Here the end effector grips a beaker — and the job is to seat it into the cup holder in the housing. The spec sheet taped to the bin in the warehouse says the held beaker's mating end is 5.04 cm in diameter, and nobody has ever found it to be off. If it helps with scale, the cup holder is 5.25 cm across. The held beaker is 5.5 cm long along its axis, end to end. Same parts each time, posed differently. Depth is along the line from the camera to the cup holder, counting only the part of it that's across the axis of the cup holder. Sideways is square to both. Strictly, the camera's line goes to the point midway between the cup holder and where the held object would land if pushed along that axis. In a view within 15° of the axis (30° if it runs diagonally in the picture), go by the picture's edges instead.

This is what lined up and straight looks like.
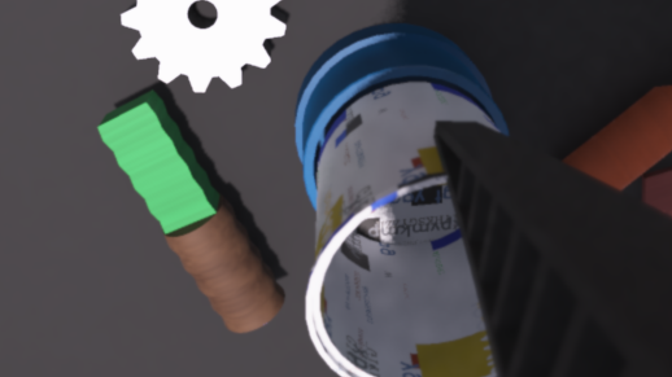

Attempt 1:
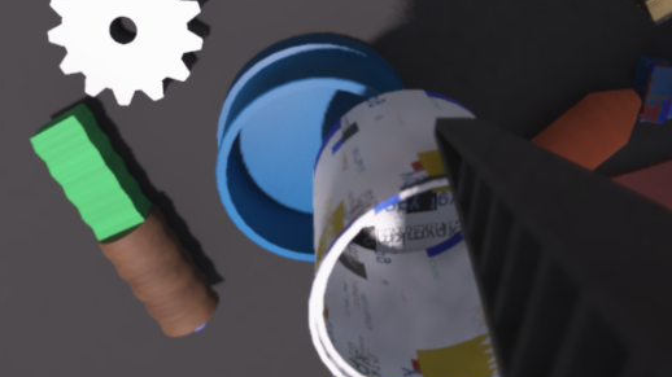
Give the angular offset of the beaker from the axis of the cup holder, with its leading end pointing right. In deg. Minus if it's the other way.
-2

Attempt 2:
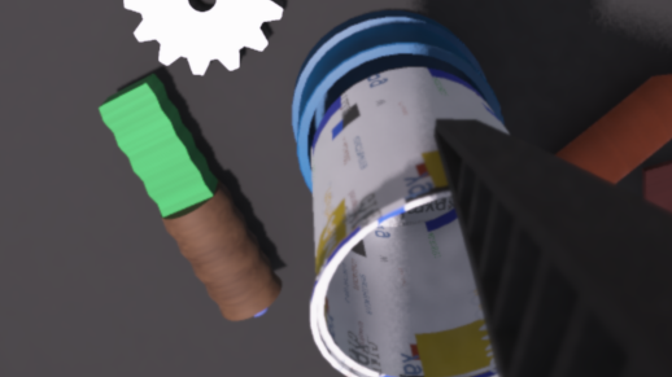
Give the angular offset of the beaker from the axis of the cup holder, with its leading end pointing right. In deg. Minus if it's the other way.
-1
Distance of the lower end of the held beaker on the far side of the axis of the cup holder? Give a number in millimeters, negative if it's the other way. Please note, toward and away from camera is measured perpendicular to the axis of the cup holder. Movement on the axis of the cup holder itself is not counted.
-0.3
